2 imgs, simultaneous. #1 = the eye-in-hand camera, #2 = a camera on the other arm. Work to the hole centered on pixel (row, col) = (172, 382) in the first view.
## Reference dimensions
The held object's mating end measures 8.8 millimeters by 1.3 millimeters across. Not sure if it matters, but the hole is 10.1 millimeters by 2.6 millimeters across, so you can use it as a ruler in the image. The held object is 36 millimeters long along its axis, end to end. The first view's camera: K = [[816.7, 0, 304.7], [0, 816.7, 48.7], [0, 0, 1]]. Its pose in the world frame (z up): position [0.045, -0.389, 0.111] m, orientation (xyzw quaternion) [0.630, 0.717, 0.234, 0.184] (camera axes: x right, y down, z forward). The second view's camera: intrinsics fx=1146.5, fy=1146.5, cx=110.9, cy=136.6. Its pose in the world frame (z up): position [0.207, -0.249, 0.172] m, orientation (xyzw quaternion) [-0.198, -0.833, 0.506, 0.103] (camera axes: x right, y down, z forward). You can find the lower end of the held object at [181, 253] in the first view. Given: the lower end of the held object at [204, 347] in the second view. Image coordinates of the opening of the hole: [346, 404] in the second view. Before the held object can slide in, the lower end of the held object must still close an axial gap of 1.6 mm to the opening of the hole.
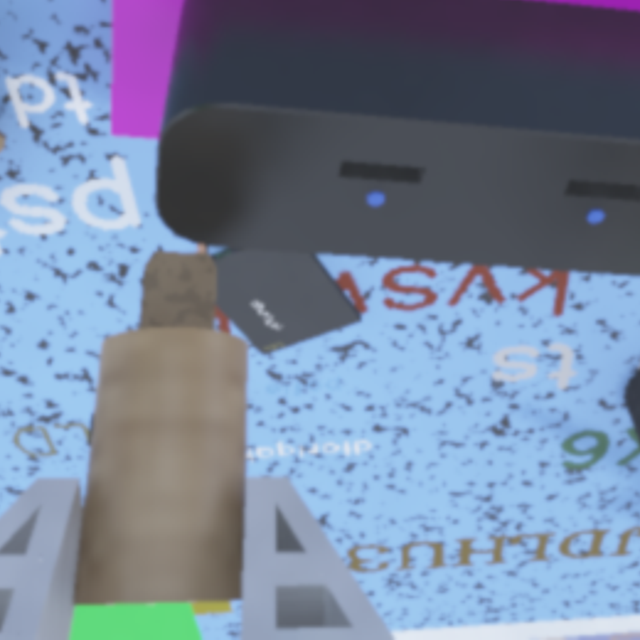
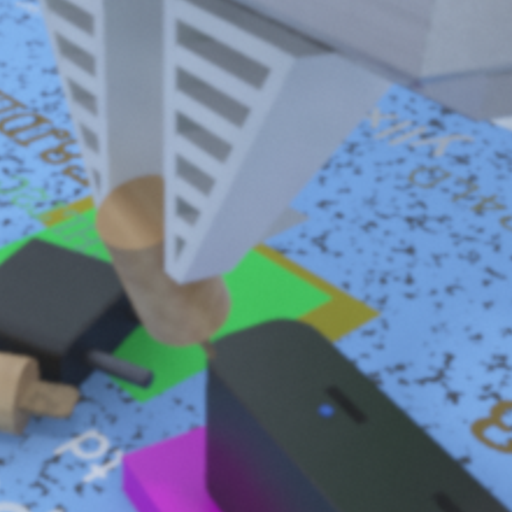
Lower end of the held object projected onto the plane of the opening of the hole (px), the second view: [204, 354]
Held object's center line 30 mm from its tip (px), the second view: [152, 235]

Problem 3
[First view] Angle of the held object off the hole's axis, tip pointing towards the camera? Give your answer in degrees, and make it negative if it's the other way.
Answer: 21.3

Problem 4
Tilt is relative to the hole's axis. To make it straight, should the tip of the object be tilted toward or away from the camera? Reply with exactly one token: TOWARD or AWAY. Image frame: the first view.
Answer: AWAY
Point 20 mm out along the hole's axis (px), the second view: [354, 307]
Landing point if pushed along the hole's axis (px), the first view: [182, 243]
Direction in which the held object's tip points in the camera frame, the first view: [-0.03, -0.83, 0.56]
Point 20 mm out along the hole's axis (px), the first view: [404, 314]
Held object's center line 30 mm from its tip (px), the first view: [163, 535]

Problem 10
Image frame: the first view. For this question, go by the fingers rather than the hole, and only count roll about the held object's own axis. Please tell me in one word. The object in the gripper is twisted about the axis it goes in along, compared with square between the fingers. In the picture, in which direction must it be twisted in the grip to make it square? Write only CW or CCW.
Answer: CCW

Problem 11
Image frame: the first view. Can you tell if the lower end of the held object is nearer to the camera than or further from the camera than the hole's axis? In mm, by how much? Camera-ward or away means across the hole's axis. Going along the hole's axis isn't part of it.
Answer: Further, 11.6 mm

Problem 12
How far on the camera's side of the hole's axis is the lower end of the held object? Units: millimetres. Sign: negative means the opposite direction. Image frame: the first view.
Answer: -11.6
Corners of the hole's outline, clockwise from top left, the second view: [322, 389], [334, 384], [370, 420], [358, 425]

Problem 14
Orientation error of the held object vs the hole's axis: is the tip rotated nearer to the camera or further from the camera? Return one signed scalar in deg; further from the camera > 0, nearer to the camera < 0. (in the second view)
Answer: 14.6
